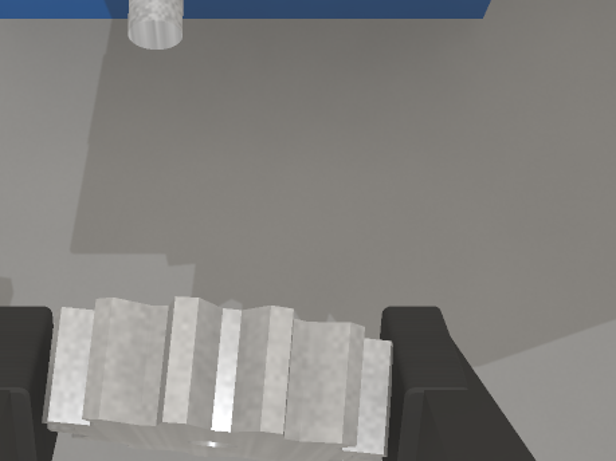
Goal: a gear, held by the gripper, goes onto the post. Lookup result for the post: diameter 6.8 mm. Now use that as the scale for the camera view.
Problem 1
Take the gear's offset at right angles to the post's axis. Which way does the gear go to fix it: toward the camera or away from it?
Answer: Toward the camera, 31 mm.
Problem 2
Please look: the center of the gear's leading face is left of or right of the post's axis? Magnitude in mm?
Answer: Right, 9 mm
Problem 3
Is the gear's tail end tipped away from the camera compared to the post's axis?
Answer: Yes
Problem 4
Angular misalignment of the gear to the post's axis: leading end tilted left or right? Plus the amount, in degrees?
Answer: Right, 5°
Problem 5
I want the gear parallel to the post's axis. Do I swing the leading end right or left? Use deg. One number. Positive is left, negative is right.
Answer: 5
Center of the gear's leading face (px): (222,337)
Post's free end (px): (155,35)
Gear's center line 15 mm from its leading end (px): (213,439)
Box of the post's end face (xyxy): [128, 20, 182, 49]
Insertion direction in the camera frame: [0.00, -0.97, 0.25]
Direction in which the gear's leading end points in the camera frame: [0.09, -0.98, 0.17]
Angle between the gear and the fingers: 49°
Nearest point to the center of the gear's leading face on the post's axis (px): (151,269)
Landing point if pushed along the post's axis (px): (222,143)
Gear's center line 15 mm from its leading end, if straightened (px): (222,438)
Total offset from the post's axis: 32 mm
